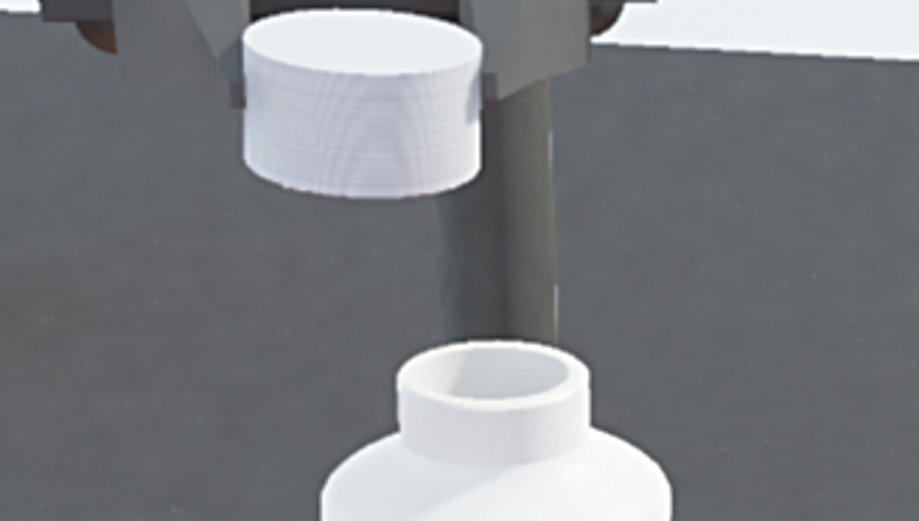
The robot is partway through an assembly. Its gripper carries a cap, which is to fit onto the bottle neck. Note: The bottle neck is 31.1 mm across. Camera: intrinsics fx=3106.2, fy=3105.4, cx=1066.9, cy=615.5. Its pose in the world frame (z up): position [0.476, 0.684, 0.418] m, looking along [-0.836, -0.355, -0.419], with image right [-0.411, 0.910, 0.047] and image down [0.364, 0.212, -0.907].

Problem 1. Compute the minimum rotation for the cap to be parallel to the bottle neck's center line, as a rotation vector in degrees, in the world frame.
[3, 1, 0]
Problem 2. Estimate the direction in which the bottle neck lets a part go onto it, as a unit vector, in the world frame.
[0.00, 0.00, -1.00]
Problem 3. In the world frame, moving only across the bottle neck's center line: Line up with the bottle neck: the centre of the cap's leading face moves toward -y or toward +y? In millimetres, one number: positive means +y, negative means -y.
+15.8
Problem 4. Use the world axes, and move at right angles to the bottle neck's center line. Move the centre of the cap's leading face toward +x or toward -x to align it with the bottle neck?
-x
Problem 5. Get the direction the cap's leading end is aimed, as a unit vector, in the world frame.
[0.02, -0.05, -1.00]
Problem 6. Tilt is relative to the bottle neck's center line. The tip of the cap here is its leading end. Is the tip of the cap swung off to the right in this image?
No.
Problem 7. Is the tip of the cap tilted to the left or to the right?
The tip is tilted to the left.
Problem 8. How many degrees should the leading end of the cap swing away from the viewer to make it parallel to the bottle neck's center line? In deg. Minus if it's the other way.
-1
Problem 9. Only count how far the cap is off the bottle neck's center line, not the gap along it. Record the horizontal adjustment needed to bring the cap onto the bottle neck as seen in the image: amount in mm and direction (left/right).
19.5 mm right
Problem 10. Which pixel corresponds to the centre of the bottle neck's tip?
(493, 372)
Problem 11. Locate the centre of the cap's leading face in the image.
(362, 162)
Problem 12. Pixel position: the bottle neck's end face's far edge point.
(490, 342)
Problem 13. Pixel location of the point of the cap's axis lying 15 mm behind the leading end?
(363, 71)
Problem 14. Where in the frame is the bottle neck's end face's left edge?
(401, 375)
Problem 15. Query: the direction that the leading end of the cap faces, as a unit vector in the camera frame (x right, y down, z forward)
[-0.10, 0.90, 0.42]
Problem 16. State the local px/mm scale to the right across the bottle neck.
6.1
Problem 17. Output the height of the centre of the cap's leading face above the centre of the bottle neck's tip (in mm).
36.6 mm
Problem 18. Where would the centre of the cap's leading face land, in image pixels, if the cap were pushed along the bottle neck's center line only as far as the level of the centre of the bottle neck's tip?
(373, 376)
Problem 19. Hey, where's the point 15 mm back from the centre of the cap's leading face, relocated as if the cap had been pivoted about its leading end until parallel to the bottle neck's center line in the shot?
(358, 70)
